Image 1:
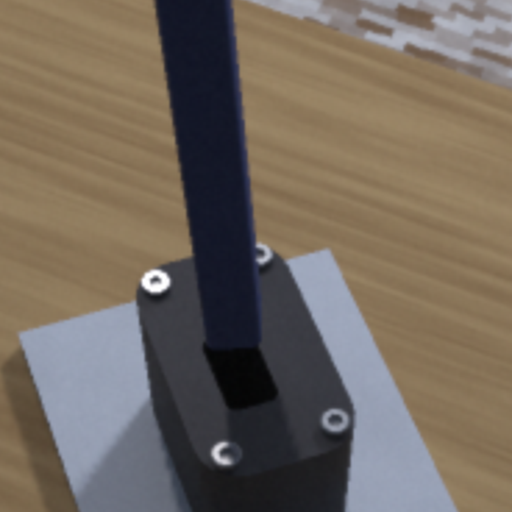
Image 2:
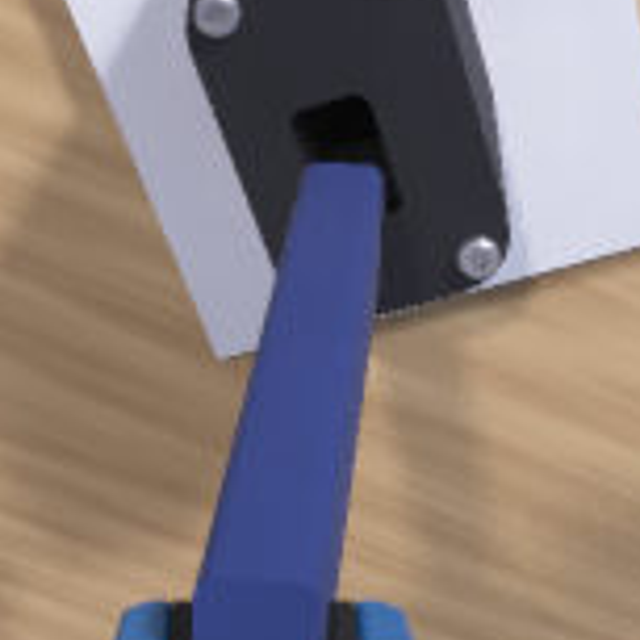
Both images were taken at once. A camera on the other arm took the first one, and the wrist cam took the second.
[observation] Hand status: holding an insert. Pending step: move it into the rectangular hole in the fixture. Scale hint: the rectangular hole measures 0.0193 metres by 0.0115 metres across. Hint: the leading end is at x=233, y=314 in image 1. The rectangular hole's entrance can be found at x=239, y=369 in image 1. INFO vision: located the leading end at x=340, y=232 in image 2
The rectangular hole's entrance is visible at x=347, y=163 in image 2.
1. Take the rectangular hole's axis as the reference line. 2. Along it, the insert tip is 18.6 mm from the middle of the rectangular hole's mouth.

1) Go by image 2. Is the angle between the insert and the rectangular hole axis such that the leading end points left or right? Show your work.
Leading end at x=340, y=232
50 mm back along its center line: x=309, y=395
If it were straight, that would be at x=336, y=456
The difference has a component of 28.1 px left
At about 9.05 px/mm, that's 28.1 / 9.05 = 3.1 mm
Its tail end leans asin(3.1 / 50) = 4° that way, so its leading end points right
=> Right
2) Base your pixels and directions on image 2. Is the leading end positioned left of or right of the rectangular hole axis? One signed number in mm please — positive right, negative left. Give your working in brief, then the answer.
Leading end at x=340, y=232, rectangular hole at x=347, y=163
Gap along the axis ≈ 18.6 mm
Pushed straight in, it lands at x=341, y=165
Its miss has a component of 5.4 px left
Scale that way ≈ 7.17 px/mm
Offset = 5.4 / 7.17 = 0.8 mm
=> -0.8
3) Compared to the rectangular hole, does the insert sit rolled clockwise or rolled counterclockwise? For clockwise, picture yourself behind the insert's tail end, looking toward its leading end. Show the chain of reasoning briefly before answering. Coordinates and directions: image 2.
Across its leading end, its midline runs from x=300, y=230 to x=381, y=233
Matched to the rectangular hole, that would run from x=302, y=242 to x=379, y=221
So it's rolled about 19° clockwise
=> Clockwise
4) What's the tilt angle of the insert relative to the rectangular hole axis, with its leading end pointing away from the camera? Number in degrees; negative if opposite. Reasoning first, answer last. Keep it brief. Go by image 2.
If it were straight, the insert would be seen about 29° from end-on
It's seen about 21° from end-on
Its tail end leans 29 - 21 = 8° towards the camera, so its leading end points away from the camera
=> 8
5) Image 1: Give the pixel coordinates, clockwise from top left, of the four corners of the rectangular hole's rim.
x=198, y=341, x=250, y=326, x=281, y=398, x=229, y=413
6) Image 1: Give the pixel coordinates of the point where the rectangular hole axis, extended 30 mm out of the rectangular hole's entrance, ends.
x=236, y=275
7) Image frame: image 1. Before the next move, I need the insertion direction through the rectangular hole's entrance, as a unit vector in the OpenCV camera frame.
[-0.06, 0.44, 0.90]
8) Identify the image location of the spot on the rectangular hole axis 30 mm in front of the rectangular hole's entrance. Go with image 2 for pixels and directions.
x=345, y=275
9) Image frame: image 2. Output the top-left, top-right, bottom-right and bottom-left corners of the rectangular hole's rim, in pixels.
x=286, y=114, x=366, y=90, x=406, y=211, x=328, y=233
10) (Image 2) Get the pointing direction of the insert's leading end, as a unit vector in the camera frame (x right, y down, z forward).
[0.10, -0.52, 0.85]
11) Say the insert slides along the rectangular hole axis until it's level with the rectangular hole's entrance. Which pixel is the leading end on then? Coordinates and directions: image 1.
x=236, y=370
